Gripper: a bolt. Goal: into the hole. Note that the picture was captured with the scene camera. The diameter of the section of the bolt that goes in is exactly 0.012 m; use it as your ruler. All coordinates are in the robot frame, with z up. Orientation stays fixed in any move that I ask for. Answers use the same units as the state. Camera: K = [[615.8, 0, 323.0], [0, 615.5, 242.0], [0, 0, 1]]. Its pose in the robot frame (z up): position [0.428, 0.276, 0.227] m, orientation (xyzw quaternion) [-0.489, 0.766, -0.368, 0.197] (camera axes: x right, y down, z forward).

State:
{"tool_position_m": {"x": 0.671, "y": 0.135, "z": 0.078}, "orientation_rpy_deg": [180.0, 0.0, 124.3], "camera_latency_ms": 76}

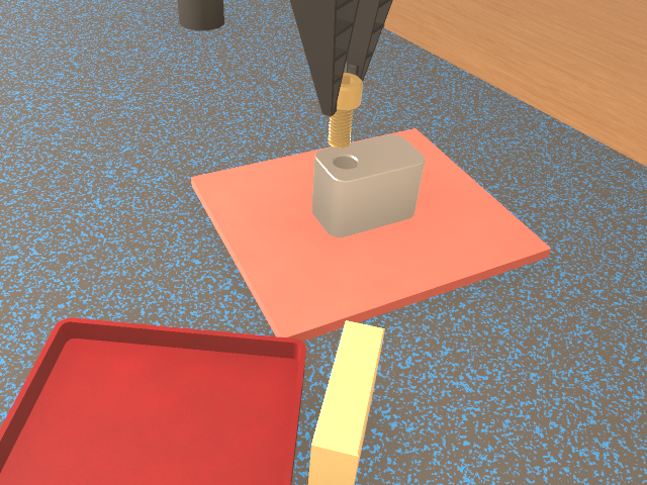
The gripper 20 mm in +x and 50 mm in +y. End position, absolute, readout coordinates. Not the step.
{"x": 0.691, "y": 0.185, "z": 0.078}
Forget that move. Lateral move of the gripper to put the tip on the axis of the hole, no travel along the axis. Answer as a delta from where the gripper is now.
{"x": -0.004, "y": -0.003, "z": 0.000}
